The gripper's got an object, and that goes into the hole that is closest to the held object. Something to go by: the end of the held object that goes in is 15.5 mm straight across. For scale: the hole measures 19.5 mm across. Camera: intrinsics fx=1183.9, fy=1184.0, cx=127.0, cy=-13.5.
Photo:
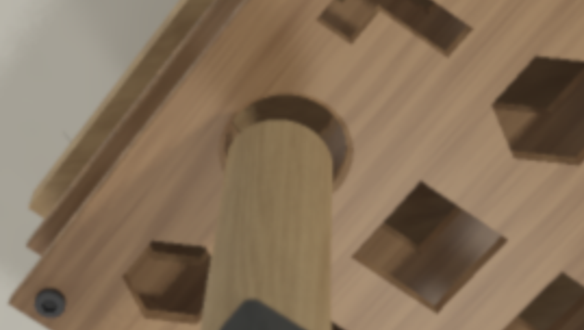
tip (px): [279, 165]
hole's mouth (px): [285, 152]
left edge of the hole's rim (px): [224, 155]
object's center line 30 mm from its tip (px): [268, 298]
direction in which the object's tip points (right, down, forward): [0.16, -0.42, 0.89]
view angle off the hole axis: 27.6°
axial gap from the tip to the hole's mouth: 13.2 mm
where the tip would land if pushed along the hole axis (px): [276, 125]
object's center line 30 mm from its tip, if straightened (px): [286, 280]
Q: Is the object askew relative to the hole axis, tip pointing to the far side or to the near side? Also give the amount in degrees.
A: near side, 5.2°
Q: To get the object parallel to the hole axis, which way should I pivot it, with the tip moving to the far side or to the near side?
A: far side
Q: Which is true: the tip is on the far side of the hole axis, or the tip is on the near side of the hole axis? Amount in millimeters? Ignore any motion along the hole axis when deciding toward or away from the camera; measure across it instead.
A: near side, 4.9 mm
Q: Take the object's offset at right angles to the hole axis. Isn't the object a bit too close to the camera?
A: Yes
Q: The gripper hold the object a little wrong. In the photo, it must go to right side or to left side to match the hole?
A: Right side
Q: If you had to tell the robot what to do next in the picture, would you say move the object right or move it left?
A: I'd say move it right.
